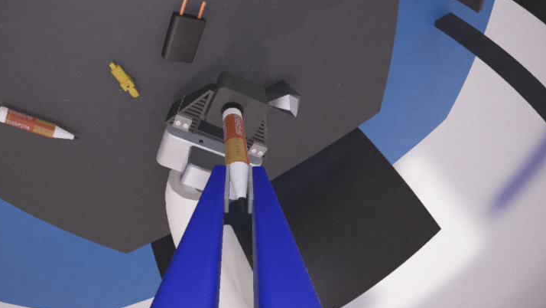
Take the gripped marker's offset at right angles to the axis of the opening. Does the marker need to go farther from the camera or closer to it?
Farther from the camera, by 2.3 mm.
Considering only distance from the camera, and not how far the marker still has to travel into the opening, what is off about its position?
It is too close to the camera
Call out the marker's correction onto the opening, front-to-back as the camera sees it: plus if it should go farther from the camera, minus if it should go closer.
+2.3 mm
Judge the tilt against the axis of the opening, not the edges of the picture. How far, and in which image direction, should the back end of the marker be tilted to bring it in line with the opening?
3° to the left
